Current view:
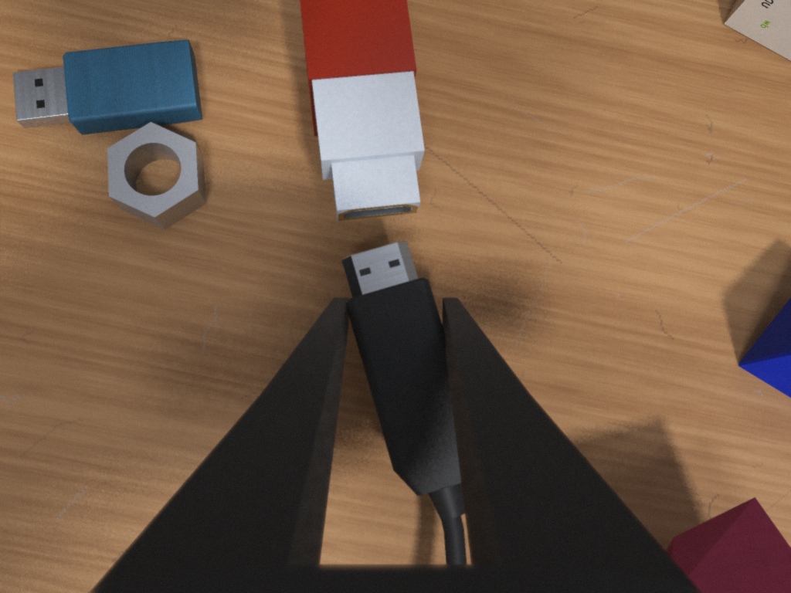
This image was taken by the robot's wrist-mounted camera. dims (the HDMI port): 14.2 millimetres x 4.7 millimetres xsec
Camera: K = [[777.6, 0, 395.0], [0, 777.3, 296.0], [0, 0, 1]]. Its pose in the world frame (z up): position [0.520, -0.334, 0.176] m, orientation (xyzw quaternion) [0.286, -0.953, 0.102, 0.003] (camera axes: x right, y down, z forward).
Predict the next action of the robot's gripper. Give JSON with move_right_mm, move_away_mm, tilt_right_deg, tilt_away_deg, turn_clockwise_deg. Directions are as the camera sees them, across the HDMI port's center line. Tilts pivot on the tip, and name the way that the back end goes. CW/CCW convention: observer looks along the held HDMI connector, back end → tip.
{"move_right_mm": 1.8, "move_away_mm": -2.8, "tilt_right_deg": -9, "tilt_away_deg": -2, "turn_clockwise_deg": 4}

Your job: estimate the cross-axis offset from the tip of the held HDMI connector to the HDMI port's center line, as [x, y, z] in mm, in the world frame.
[-1.2, -1.0, 2.9]

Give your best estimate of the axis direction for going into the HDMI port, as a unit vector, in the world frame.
[0.65, -0.76, 0.00]

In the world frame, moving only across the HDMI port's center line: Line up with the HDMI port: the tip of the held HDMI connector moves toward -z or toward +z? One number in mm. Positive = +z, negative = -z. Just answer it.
+2.9

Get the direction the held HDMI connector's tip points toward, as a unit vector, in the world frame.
[0.76, -0.65, 0.02]
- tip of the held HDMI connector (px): (374, 250)
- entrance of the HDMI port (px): (378, 211)
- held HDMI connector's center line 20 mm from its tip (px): (401, 342)
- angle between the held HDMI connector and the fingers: 63°
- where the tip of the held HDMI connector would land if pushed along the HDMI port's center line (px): (369, 216)
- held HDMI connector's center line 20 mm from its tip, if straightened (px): (386, 345)
